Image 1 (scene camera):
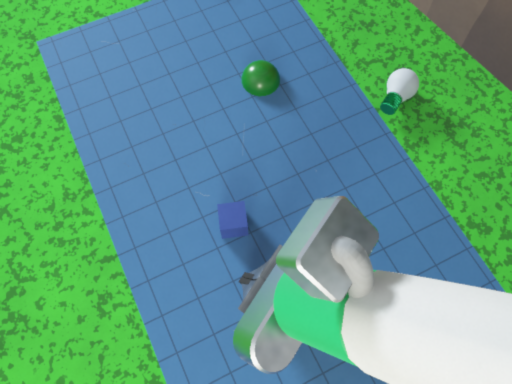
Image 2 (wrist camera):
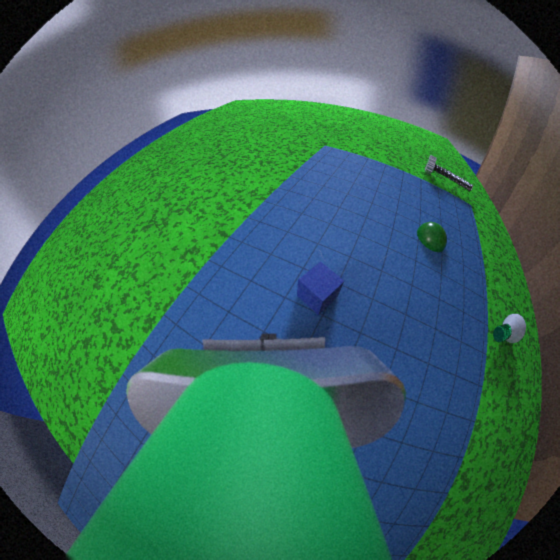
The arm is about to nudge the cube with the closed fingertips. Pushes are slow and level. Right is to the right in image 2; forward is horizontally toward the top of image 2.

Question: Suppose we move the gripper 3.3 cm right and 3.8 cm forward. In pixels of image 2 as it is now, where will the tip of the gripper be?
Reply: (313, 297)

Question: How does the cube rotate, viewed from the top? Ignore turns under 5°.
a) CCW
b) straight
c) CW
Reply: b

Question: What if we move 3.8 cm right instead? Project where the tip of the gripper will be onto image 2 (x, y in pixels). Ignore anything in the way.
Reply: (323, 343)

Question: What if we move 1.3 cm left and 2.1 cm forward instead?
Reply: (252, 317)

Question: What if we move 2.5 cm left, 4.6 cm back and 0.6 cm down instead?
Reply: (232, 407)

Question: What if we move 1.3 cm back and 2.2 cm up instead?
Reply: (266, 356)
